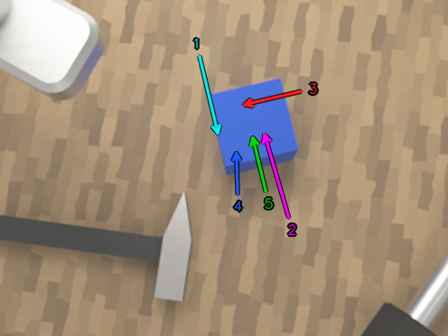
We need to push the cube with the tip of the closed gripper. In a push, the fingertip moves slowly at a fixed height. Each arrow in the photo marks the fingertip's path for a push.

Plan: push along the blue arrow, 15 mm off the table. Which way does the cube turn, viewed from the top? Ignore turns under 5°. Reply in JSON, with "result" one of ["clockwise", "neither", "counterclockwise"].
{"result": "clockwise"}

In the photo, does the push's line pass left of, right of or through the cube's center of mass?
Left of it

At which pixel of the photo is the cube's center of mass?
[252, 129]

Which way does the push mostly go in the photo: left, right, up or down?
up

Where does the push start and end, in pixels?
From [237, 194] to [236, 153]
